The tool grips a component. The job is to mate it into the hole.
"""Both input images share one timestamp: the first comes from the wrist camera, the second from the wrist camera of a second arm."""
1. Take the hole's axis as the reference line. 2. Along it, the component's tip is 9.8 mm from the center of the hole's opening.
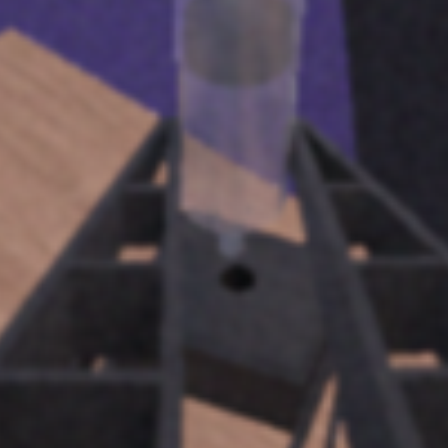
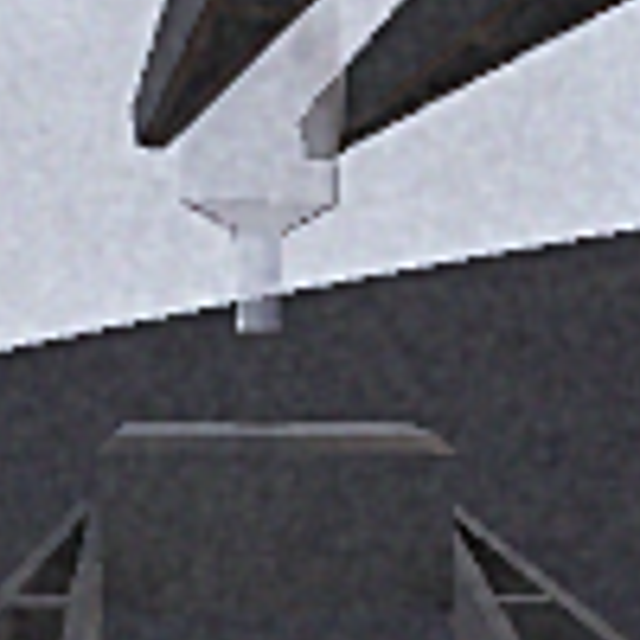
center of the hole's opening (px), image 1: [237, 278]
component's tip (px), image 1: [231, 247]
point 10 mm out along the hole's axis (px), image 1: [240, 236]
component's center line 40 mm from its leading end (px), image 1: [238, 48]
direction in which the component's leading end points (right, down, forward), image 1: [0.02, 0.70, 0.72]
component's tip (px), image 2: [257, 328]
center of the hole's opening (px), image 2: [261, 426]
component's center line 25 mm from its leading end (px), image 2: [260, 74]
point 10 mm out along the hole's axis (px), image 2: [261, 326]
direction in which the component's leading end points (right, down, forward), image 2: [-0.01, 0.98, 0.20]
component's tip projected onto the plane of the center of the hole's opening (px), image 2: [257, 428]
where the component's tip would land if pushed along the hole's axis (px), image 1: [229, 288]
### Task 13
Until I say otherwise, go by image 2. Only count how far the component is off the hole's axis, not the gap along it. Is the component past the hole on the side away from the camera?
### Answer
No
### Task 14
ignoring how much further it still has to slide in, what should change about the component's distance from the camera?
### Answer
make it farther
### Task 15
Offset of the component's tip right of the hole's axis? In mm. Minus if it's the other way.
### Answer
-0.4
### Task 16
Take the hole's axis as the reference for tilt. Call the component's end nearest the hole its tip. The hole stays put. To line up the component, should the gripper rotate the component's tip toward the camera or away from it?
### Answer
Rotate the tip 3.2° toward the camera.
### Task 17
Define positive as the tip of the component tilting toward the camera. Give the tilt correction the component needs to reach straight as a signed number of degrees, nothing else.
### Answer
3.2
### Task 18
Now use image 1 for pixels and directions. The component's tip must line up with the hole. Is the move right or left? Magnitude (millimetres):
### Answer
right, 1.3 mm
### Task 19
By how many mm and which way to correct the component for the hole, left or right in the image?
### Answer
1.3 mm right
